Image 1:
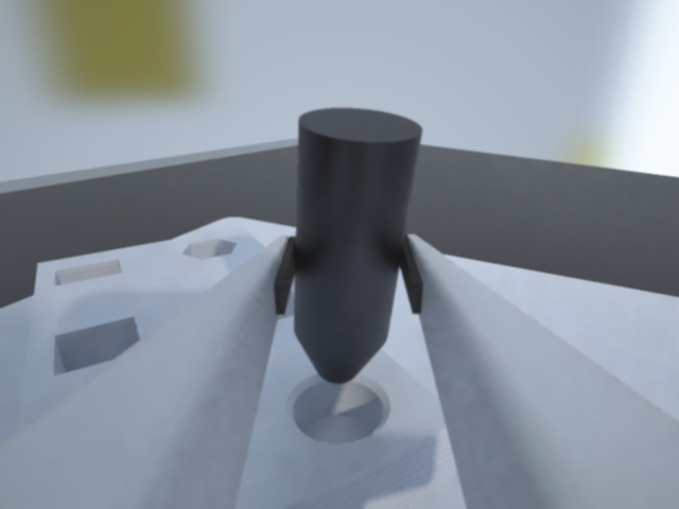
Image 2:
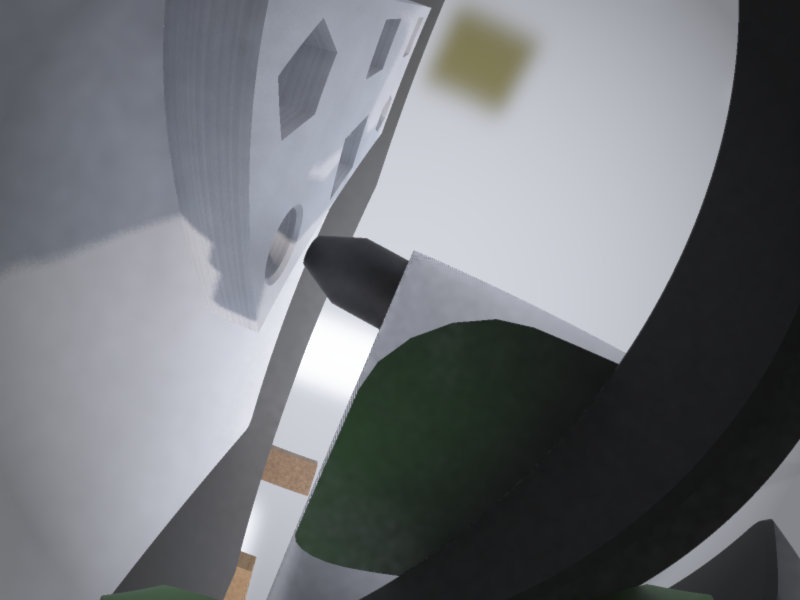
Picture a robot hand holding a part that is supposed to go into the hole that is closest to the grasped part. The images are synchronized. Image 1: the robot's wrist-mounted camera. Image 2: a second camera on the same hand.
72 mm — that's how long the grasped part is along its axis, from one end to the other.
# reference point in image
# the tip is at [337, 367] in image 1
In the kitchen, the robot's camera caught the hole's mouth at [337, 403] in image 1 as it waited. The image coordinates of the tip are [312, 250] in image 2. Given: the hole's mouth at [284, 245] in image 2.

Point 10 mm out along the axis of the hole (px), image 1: [337, 376]
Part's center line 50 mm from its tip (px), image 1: [351, 216]
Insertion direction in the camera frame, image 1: [0.01, 0.92, 0.39]
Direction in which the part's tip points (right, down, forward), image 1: [-0.07, 0.85, 0.52]
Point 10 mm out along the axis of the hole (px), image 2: [310, 254]
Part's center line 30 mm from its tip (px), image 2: [384, 289]
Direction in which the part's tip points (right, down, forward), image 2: [-0.88, -0.48, -0.03]
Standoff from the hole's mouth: 0.0095 m
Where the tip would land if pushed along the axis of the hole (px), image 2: [289, 241]
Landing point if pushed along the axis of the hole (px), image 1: [337, 393]
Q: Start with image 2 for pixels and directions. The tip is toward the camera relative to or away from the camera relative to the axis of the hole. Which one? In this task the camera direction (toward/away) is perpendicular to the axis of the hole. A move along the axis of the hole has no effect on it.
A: Away
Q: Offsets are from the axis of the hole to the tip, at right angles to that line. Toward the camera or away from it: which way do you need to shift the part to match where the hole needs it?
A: Toward
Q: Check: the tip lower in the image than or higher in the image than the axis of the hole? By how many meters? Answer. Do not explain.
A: Higher, 0.0017 m
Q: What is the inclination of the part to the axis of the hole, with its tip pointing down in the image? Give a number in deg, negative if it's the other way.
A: -7
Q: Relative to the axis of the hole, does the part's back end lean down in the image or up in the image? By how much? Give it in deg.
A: Down, 7 degrees
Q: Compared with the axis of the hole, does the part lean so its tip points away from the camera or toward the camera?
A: Away
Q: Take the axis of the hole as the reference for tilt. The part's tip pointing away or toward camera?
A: away
